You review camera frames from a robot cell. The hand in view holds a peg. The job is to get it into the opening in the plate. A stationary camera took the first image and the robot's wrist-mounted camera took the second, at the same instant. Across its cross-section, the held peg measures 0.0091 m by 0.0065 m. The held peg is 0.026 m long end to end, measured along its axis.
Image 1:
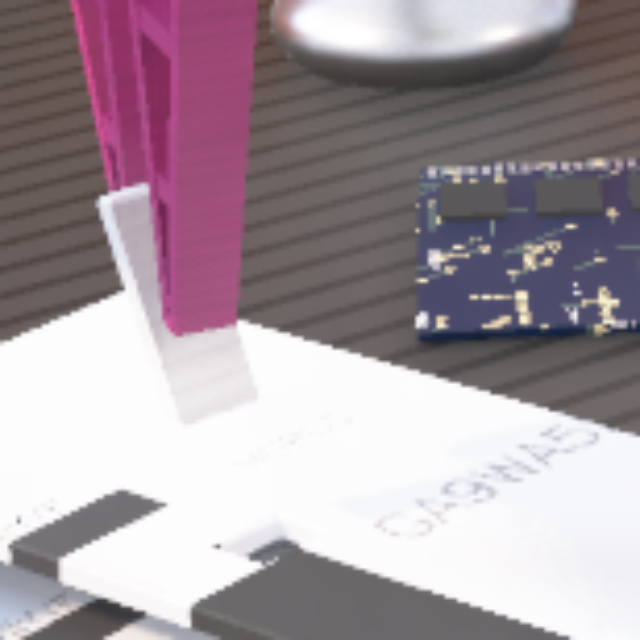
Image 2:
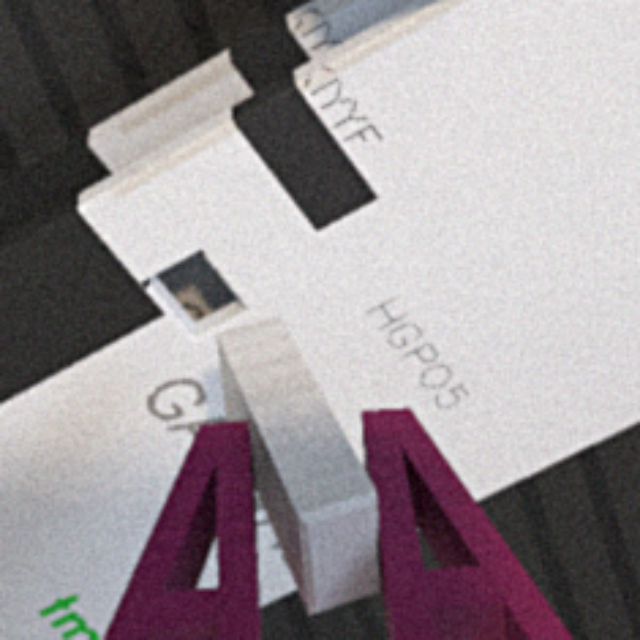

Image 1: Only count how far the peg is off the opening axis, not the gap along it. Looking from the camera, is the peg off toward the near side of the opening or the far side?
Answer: Far side

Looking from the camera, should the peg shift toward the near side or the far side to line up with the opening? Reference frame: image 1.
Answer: Near side

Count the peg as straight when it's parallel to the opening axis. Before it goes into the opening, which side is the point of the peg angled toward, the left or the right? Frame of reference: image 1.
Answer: It's angled toward the right.

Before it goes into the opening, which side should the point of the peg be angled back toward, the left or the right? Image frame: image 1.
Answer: It should be angled back toward the left.

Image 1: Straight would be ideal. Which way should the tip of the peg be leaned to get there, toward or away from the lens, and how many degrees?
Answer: Away from the lens, 12°

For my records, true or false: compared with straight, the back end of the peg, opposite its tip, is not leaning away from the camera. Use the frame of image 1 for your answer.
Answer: False

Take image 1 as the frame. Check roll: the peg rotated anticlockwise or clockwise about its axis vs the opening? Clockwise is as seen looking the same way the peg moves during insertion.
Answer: clockwise

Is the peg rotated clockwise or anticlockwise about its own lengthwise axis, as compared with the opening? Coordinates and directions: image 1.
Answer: clockwise
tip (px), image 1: (214, 412)
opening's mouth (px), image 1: (271, 538)
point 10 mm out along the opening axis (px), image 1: (265, 455)
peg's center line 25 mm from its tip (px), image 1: (145, 196)
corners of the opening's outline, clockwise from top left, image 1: (217, 546), (278, 514), (325, 530), (264, 562)
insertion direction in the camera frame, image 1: [0.01, 0.92, 0.39]
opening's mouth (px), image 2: (197, 297)
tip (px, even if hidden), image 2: (250, 362)
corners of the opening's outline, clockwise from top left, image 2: (146, 283), (199, 253), (247, 312), (194, 340)
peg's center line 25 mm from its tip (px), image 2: (339, 548)
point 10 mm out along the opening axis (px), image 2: (196, 366)
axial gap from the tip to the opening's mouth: 13.8 mm
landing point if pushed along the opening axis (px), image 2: (246, 266)
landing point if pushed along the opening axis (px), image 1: (224, 525)

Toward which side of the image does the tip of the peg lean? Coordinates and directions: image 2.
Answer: Left

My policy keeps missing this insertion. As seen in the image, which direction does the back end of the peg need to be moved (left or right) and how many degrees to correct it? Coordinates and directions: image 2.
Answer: Left, 14 degrees

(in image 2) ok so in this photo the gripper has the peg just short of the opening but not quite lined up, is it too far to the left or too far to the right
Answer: too far to the right

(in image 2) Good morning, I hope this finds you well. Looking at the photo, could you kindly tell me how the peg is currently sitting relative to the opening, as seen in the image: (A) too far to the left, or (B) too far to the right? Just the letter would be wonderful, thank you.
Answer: B
